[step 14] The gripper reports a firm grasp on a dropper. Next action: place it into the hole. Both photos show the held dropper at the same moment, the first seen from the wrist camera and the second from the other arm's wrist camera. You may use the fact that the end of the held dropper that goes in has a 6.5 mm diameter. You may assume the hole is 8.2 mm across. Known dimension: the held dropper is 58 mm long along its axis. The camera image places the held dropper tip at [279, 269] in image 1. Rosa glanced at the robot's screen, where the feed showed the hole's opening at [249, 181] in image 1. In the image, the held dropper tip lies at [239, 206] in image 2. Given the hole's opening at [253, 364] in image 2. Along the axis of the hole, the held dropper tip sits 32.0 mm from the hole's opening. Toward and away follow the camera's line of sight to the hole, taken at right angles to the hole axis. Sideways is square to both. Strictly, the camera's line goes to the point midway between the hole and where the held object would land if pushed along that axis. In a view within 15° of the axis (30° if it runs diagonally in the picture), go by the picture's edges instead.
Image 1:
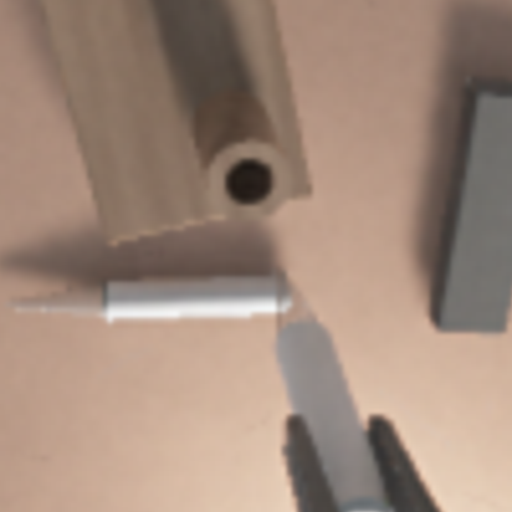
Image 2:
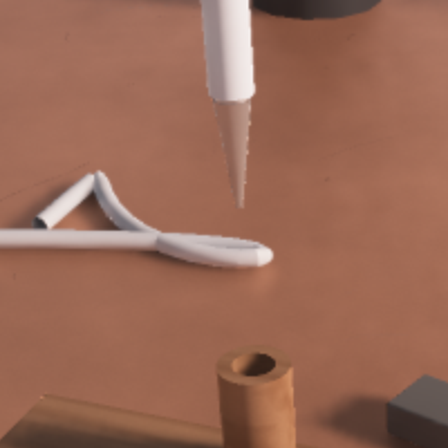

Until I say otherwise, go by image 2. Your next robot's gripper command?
It's lined up and straight, so guide it straight in.

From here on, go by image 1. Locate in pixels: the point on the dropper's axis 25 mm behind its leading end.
[309, 363]

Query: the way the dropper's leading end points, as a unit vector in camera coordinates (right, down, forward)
[0.00, -0.55, 0.83]

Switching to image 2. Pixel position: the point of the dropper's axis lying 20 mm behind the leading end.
[231, 95]

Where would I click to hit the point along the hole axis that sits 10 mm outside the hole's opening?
[250, 317]

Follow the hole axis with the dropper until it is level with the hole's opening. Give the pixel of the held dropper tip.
[251, 363]

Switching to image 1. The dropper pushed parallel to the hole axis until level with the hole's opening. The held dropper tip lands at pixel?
[249, 178]
